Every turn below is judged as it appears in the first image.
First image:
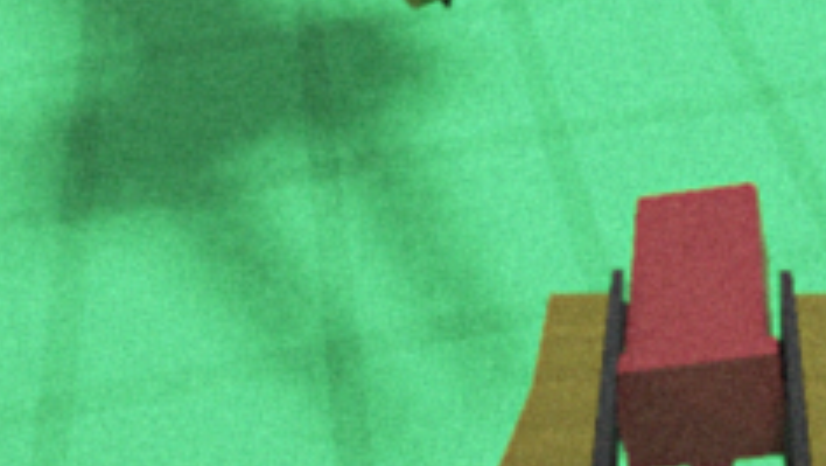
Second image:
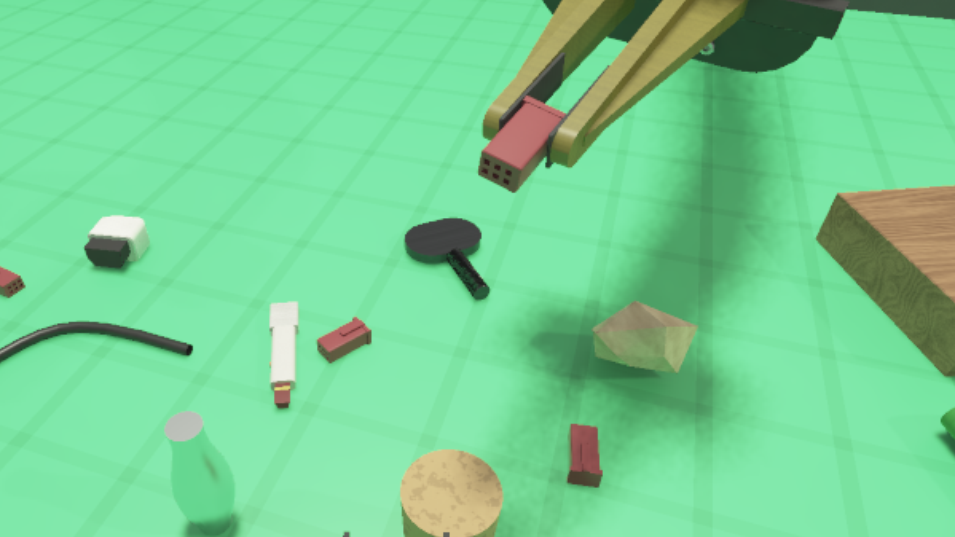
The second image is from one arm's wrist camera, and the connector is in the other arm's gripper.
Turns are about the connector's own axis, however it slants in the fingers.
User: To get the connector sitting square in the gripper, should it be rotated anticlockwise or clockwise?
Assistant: clockwise
